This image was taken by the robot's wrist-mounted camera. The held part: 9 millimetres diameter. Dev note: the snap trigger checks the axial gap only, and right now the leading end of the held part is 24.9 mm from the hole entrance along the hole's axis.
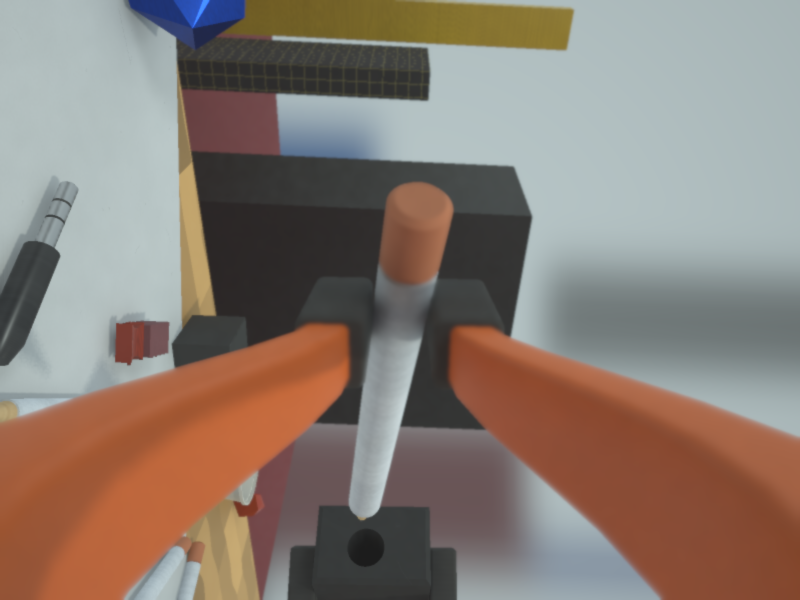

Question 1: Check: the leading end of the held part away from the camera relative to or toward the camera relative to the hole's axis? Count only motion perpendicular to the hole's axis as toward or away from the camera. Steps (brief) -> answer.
Leading end at (361, 520), hole at (365, 547)
Gap along the axis ≈ 24.9 mm
Pushed straight in, it lands at (364, 545)
Its miss has a component of 2.4 px away from the camera
Scale that way ≈ 3.03 px/mm
Offset = 2.4 / 3.03 = 0.8 mm
Answer: away

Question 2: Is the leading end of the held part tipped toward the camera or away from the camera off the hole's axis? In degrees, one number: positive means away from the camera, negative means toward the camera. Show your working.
Leading end at (361, 520)
50 mm back along its center line: (373, 454)
If it were straight, that would be at (353, 449)
The difference has a component of 7.3 px toward the camera
At about 3.84 px/mm, that's 7.3 / 3.84 = 1.9 mm
Its tail end leans asin(1.9 / 50) = 2° that way, so its leading end points away from the camera
Answer: 2

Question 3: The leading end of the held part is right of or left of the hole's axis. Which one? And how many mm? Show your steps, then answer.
Leading end at (361, 520), hole at (365, 547)
Gap along the axis ≈ 24.9 mm
Pushed straight in, it lands at (364, 545)
Its miss has a component of 1.5 px left
Scale that way ≈ 2.98 px/mm
Offset = 1.5 / 2.98 = 0.5 mm
Answer: left, 0.5 mm

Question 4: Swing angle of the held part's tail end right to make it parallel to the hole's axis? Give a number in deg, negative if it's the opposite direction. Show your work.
Leading end at (361, 520)
50 mm back along its center line: (373, 454)
If it were straight, that would be at (353, 449)
The difference has a component of 19.6 px right
At about 4.14 px/mm, that's 19.6 / 4.14 = 4.7 mm
Its tail end leans asin(4.7 / 50) = 5° that way, so its leading end points left
Answer: -5
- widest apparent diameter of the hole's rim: 38 px
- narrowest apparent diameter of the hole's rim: 37 px
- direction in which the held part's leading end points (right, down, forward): [-0.11, 0.59, 0.80]
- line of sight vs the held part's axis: 18°
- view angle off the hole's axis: 17°
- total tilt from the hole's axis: 6°
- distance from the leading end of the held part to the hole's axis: 0.9 mm
